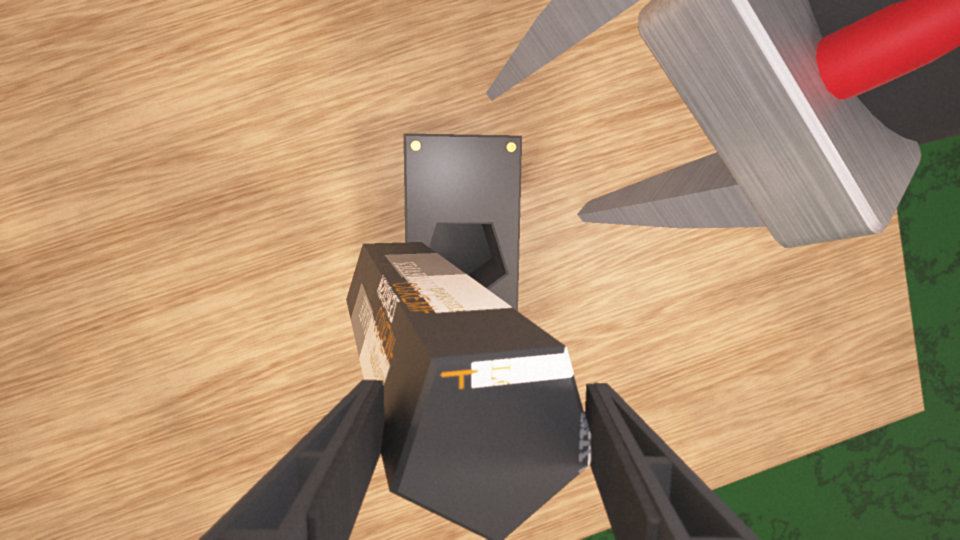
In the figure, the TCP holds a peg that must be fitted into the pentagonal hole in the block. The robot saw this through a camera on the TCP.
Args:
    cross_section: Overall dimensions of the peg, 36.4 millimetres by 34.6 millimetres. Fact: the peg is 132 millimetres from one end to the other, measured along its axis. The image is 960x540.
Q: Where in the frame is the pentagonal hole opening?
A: (464, 260)

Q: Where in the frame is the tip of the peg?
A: (392, 281)

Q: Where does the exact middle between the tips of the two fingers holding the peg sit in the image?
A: (484, 412)

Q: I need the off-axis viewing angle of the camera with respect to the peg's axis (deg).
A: 14

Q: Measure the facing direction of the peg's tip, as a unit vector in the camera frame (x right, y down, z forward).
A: [-0.29, -0.18, 0.94]

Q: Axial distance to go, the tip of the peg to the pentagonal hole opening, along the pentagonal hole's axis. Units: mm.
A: Can't tell exactly when looking along the axis: about 33 to 60 mm. A side view would settle it.

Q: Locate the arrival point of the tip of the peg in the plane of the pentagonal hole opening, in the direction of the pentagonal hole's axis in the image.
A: (395, 262)

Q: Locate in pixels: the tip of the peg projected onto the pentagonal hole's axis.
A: (475, 279)

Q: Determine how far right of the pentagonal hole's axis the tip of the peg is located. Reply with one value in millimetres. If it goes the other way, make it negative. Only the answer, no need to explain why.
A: -32.8

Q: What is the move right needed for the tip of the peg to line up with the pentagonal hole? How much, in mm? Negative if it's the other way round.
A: 32.8

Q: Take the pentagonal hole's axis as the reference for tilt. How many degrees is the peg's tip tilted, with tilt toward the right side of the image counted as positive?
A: -9°

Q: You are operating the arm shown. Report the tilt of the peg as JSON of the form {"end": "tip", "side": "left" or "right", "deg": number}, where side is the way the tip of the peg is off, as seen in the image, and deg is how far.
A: {"end": "tip", "side": "left", "deg": 9}

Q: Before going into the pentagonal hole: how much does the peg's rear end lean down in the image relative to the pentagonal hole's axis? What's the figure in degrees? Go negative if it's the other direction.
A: 0

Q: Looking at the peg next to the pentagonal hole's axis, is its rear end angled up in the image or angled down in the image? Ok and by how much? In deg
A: 0°
